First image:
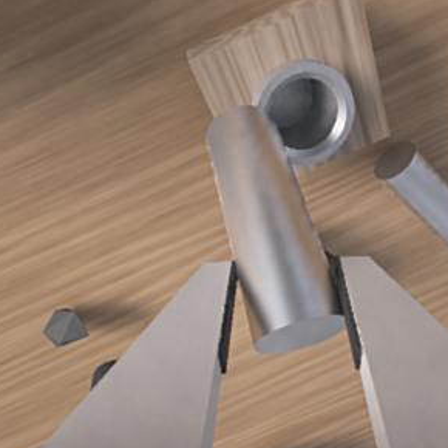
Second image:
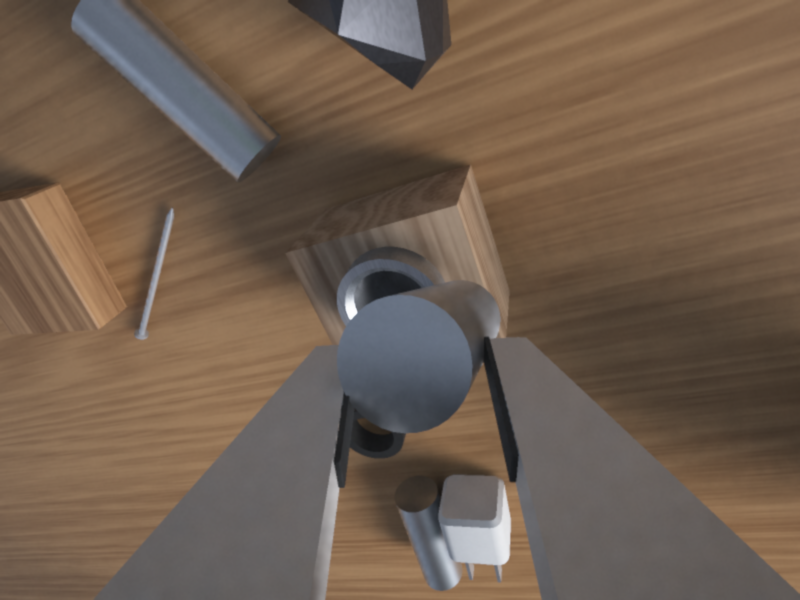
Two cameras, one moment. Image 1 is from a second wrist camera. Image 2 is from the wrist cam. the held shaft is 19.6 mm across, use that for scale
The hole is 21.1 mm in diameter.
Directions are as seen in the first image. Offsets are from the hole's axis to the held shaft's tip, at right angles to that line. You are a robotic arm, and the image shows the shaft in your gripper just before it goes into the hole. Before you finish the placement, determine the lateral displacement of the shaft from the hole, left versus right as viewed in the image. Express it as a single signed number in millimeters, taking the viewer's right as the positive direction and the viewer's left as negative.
-19.5 mm
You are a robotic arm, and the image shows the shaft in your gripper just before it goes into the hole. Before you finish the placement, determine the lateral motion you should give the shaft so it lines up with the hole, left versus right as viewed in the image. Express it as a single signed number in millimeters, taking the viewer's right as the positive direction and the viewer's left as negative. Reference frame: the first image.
+19.5 mm
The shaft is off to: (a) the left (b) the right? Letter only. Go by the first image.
a
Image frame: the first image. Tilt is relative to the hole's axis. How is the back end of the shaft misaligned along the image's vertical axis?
Tilted down
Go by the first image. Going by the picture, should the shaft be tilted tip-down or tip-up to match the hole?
tip-down
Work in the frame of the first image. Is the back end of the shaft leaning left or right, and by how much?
Right, 4°
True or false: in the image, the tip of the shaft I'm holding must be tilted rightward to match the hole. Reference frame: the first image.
True
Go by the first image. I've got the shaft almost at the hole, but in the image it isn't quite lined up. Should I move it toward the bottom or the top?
top
